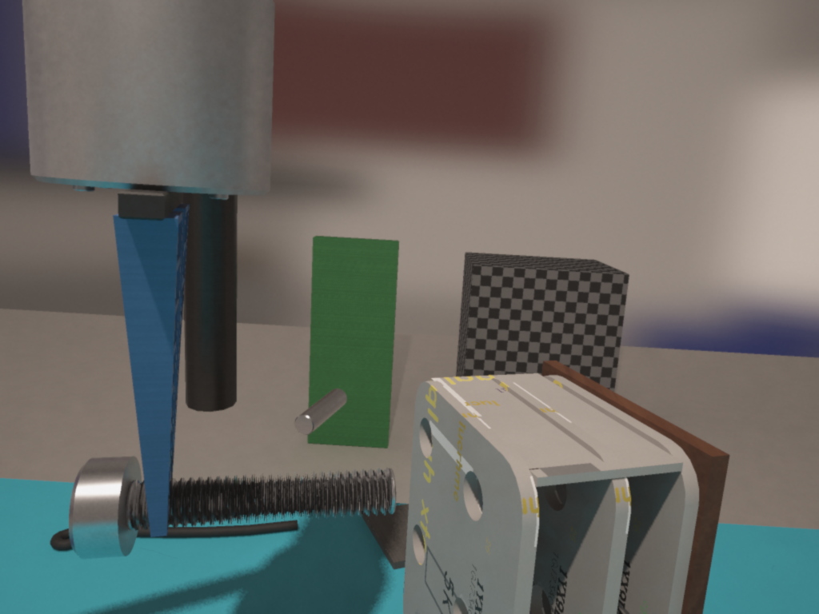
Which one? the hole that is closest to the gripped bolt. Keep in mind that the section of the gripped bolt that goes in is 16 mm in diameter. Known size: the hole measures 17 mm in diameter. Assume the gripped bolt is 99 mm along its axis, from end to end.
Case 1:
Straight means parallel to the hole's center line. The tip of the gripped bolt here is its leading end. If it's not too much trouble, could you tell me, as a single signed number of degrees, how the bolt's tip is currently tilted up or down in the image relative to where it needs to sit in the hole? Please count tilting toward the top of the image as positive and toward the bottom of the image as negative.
-3°
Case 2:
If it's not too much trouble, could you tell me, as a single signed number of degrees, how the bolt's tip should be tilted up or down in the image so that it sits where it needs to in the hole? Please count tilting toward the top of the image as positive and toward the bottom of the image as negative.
+3°
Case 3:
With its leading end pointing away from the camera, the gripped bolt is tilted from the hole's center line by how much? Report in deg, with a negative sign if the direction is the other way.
-6
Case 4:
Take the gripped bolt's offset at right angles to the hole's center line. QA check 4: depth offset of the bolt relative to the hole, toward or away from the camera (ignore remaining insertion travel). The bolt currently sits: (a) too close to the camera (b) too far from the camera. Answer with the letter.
b
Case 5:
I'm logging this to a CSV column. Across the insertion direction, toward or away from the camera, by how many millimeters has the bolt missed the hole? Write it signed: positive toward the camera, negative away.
-3.5
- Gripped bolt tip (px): (392,490)
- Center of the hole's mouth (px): (472,495)
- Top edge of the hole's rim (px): (469,471)
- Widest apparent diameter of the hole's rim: 50 px
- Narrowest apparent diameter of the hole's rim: 18 px
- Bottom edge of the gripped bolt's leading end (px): (393,512)
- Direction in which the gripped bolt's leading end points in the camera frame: [0.98, 0.00, 0.19]
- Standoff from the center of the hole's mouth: 28.1 mm
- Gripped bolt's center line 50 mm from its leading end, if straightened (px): (243,506)
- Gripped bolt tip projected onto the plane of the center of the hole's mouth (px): (467,483)
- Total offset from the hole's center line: 5.7 mm
